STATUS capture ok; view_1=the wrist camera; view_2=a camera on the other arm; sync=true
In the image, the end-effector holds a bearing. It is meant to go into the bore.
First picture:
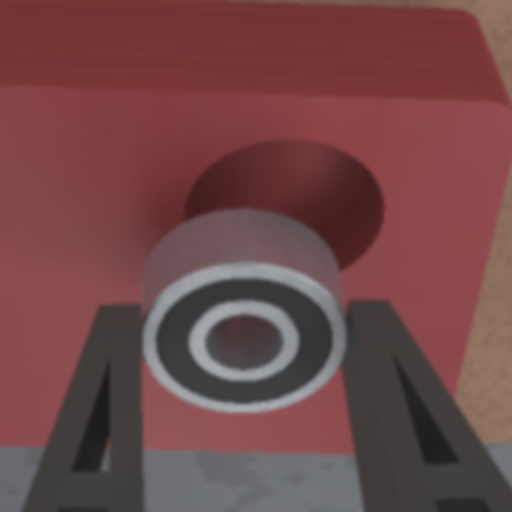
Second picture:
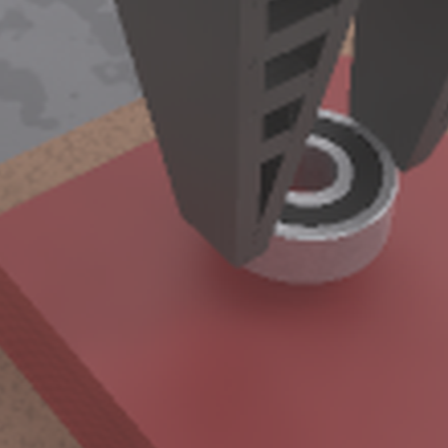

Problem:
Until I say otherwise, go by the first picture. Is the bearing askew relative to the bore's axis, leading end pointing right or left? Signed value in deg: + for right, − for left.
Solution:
1
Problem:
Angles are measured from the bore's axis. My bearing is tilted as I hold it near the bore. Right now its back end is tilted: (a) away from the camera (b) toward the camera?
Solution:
b
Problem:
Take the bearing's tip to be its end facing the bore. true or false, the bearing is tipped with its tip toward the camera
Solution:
false
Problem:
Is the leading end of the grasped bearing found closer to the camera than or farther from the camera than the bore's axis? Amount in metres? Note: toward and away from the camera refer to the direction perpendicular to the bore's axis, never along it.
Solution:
Farther, 0.0047 m
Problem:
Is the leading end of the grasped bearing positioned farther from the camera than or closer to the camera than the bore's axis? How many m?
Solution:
Farther, 0.0047 m
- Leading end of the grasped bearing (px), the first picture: (240, 284)
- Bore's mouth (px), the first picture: (283, 215)
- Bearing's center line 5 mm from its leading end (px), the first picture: (243, 324)
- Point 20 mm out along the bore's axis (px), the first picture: (305, 388)
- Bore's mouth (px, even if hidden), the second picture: (291, 193)
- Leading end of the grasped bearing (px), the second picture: (297, 213)
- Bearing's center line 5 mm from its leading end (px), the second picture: (301, 182)
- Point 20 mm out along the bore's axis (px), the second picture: (313, 67)
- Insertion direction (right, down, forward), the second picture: [-0.06, 0.72, 0.69]
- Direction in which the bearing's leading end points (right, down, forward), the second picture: [-0.03, 0.73, 0.68]
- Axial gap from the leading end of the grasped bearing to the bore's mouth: 0.0042 m
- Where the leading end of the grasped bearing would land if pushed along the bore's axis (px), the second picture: (293, 238)
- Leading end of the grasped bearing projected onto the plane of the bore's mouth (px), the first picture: (237, 251)
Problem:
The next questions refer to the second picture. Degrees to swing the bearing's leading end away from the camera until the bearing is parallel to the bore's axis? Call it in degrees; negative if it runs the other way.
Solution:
1
